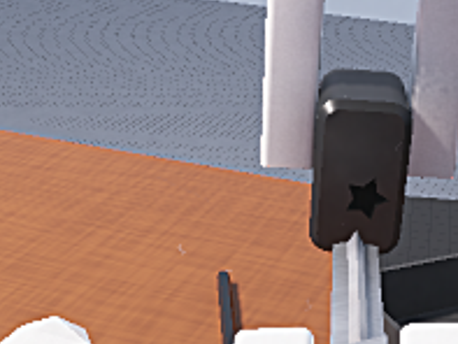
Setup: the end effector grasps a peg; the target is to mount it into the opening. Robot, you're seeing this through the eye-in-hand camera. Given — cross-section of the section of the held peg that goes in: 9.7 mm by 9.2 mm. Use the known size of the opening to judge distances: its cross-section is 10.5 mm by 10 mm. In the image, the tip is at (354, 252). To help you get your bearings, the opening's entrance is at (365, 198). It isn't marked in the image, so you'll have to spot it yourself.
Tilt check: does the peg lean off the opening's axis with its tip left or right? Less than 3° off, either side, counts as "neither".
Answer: neither

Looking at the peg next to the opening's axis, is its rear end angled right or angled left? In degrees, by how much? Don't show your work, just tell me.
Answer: 0°

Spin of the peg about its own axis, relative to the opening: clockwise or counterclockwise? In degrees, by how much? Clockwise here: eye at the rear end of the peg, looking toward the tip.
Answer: 19° counterclockwise

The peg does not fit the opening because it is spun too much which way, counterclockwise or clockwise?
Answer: counterclockwise

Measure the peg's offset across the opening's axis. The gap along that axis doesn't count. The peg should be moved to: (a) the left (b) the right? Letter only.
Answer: b

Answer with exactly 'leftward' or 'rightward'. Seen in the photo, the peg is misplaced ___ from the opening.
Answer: leftward

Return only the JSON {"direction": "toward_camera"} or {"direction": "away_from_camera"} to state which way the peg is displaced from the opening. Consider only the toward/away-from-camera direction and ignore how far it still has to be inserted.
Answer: {"direction": "away_from_camera"}

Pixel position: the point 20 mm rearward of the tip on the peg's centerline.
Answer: (355, 290)

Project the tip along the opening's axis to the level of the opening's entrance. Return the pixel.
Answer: (353, 215)
